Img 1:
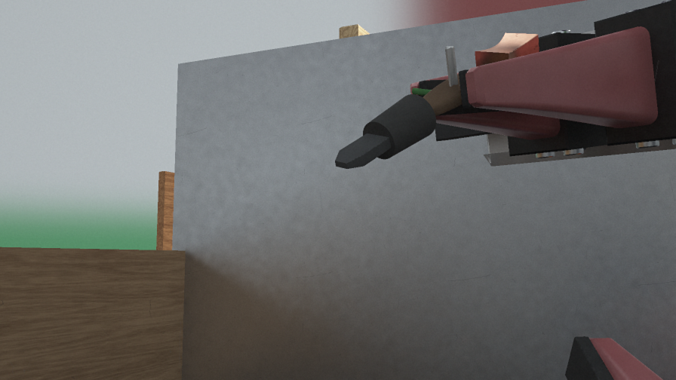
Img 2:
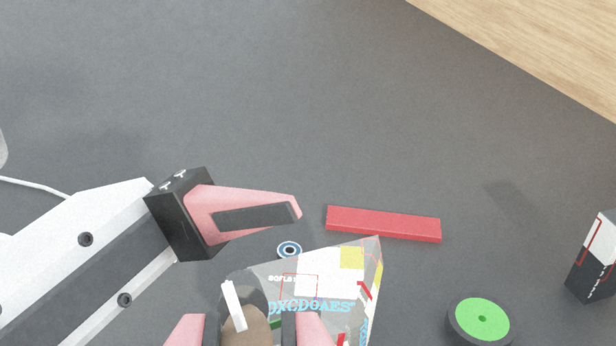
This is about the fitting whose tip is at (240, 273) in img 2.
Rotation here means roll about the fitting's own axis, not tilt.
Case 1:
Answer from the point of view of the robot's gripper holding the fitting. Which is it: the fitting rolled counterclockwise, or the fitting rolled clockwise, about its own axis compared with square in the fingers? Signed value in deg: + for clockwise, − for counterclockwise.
-17.4

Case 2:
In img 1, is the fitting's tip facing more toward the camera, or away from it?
Toward
